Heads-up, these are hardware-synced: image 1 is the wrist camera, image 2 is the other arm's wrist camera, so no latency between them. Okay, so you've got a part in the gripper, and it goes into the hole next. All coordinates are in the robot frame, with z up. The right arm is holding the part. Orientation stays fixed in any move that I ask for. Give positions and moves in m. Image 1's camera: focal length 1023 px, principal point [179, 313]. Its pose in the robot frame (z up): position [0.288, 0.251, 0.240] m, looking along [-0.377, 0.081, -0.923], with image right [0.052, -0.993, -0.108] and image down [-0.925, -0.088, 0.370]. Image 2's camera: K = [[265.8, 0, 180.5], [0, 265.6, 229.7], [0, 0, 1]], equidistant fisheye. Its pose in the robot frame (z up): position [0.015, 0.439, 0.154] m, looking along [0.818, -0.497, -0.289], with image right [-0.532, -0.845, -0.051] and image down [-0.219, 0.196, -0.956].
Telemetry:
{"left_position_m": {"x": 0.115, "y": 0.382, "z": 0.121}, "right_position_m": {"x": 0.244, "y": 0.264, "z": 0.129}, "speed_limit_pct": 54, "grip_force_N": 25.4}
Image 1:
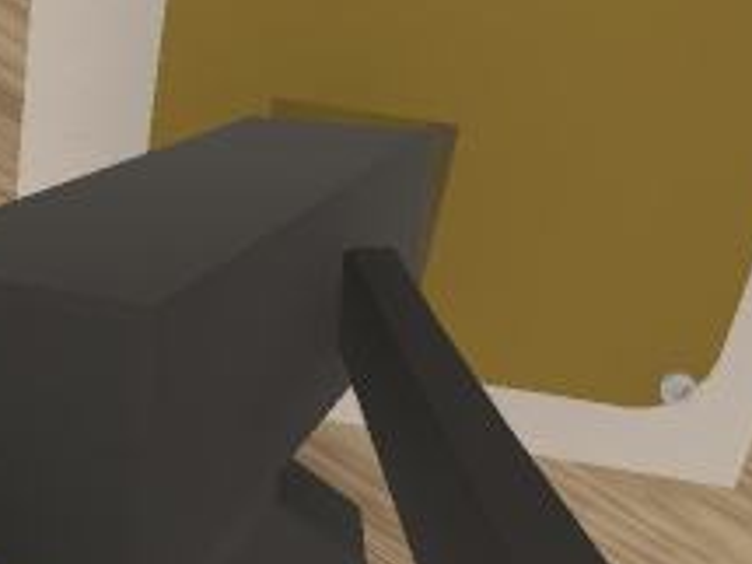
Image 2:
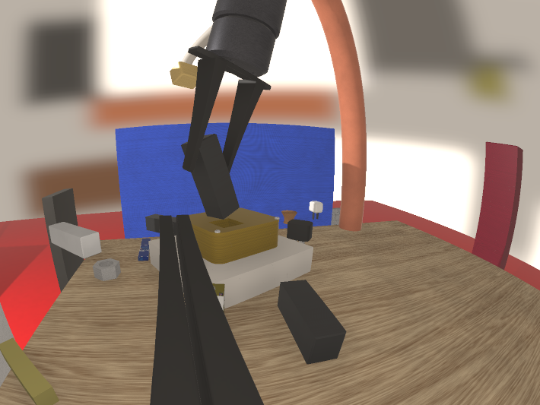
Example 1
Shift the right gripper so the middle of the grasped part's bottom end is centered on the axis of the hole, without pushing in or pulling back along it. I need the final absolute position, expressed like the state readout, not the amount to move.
{"x": 0.242, "y": 0.261, "z": 0.129}
